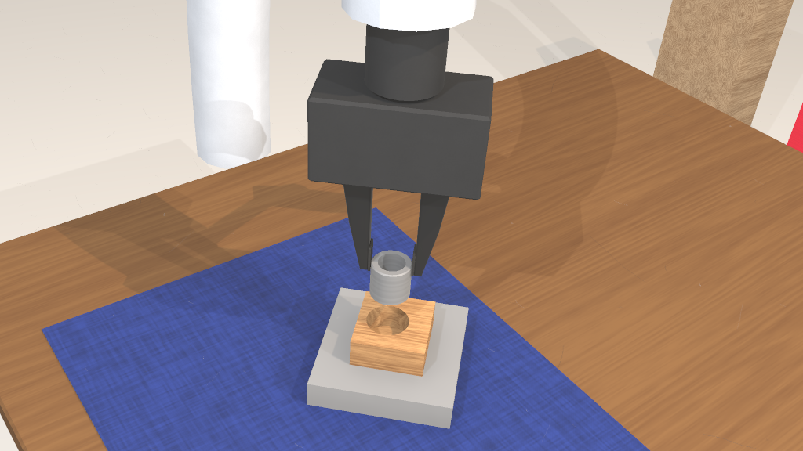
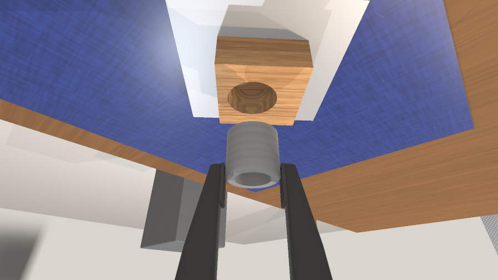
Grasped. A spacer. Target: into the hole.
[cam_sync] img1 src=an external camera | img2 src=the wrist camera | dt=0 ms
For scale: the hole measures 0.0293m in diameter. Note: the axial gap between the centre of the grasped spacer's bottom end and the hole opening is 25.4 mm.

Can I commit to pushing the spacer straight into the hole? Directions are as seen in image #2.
Yes. It's lined up and straight, so guide it straight in.
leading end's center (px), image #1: (389, 291)
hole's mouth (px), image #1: (387, 320)
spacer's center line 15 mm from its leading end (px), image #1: (390, 274)
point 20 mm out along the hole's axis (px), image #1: (389, 298)
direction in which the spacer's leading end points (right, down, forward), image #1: [-0.06, 0.80, 0.60]
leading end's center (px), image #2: (252, 135)
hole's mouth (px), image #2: (252, 99)
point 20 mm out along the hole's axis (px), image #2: (252, 127)
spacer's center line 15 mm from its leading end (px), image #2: (252, 160)
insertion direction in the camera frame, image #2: [0.00, -0.86, 0.51]
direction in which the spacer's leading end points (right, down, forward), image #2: [0.00, -0.86, 0.51]
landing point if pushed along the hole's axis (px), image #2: (252, 98)
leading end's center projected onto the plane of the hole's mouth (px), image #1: (387, 319)
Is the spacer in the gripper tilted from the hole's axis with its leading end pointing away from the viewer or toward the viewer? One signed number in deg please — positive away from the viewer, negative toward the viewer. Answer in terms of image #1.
0
